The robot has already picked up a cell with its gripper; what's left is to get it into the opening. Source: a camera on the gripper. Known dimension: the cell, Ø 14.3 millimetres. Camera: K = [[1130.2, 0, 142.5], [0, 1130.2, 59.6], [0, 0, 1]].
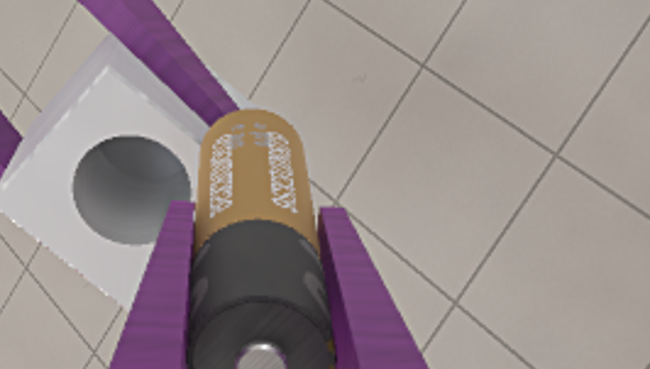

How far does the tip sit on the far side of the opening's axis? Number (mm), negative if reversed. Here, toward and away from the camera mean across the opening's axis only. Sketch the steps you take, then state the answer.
Tip at [251, 156], opening at [131, 191]
Gap along the axis ≈ 0.6 mm
Pushed straight in, it lands at [251, 155]
Its miss has a component of 54.2 px closer to the camera
Scale that way ≈ 6.64 px/mm
Offset = 54.2 / 6.64 = 8.2 mm
=> -8.2
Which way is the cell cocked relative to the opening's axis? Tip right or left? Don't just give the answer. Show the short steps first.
Tip at [251, 156]
30 mm back along its center line: [256, 261]
If it were straight, that would be at [249, 260]
The difference has a component of 7.3 px right
At about 9.02 px/mm, that's 7.3 / 9.02 = 0.8 mm
Its back end leans asin(0.8 / 30) = 2° that way, so its tip points left
=> left
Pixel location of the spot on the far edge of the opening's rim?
[124, 244]
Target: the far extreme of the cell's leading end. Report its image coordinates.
[243, 203]
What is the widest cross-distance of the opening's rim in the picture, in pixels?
120 px
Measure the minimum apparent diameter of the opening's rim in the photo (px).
108 px
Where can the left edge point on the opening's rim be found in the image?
[72, 181]
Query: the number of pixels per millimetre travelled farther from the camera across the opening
6.5
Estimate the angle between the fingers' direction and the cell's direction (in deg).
0 deg
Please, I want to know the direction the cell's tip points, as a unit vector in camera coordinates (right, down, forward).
[0.07, -0.31, 0.95]
